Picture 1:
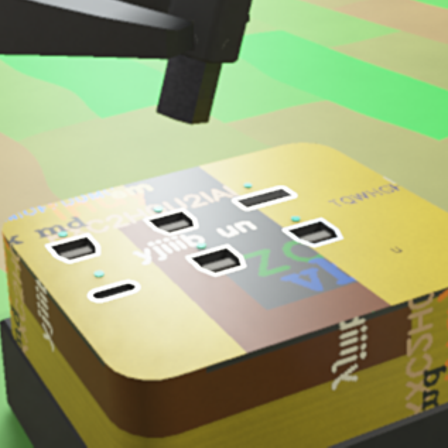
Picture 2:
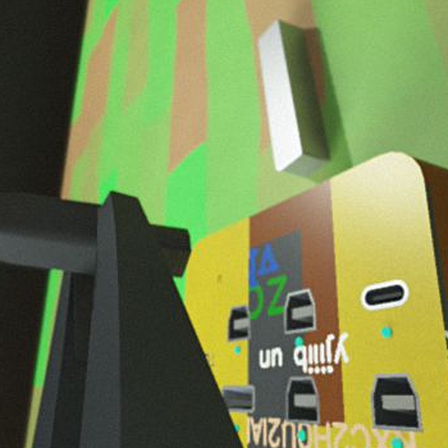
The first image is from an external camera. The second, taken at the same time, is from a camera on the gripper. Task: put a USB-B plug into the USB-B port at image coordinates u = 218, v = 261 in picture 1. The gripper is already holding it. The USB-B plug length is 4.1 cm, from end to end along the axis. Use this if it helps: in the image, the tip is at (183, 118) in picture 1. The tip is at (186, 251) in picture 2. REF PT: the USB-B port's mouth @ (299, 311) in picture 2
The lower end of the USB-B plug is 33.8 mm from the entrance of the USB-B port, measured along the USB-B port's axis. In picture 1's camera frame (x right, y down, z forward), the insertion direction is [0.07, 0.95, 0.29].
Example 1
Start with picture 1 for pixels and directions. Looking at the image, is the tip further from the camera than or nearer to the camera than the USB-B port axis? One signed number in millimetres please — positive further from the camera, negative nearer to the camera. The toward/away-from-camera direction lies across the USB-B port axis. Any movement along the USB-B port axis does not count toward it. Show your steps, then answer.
Picture 1: tip at (183, 118), USB-B port at (218, 261)
Picture 2: tip at (186, 251), USB-B port at (299, 311)
Let g be the gap along the axis, d the offset away from picture 1's camera, and s the offset to the right in picture 1
s ≈ -5.5 mm
In picture 1 it looks 25.5 mm out along the axis: 0.87 g + 0.5 d + 0.01 s = 25.5
In picture 2 it looks -6.3 mm across the axis (down is positive): 0.98 d - 0.21 s = -6.3
Solving: g = 33.7 mm, d = -7.6 mm
Final answer: -7.6
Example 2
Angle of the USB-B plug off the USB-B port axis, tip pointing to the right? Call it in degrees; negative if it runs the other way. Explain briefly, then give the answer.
Tip at (183, 118)
20 mm back along its center line: (208, 12)
If it were straight, that would be at (179, 13)
The difference has a component of 29.1 px to the right
At about 5.67 px/mm, that's 29.1 / 5.67 = 5.1 mm
Its back end leans asin(5.1 / 20) = 15° that way, so its tip points to the left
Final answer: -15
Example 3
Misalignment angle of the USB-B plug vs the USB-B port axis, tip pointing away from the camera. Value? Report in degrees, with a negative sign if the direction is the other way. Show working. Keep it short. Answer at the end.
If it were straight, the USB-B plug would be seen about 68° from end-on
It's seen about 77° from end-on
Its back end leans 77 - 68 = 9° further from the camera, so its tip points nearer to the camera
Final answer: -9
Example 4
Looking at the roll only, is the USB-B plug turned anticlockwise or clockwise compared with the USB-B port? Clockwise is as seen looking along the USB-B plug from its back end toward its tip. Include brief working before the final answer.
Across its tip, its midline runs from (167, 111) to (200, 124)
Matched to the USB-B port, that would run from (174, 112) to (193, 124)
So it's rolled about 25° anticlockwise
Final answer: anticlockwise
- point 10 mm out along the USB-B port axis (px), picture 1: (216, 215)
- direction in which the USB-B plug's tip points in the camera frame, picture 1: [-0.20, 0.96, 0.17]
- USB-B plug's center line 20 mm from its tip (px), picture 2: (87, 237)
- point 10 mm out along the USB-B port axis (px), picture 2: (261, 302)
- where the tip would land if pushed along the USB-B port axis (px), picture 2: (326, 287)
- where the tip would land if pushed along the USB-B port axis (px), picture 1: (190, 281)
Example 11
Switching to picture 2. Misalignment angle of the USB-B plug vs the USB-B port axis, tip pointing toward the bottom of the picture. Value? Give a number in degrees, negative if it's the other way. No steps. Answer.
-6
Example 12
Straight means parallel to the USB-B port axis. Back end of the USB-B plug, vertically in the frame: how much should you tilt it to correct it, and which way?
6°, up
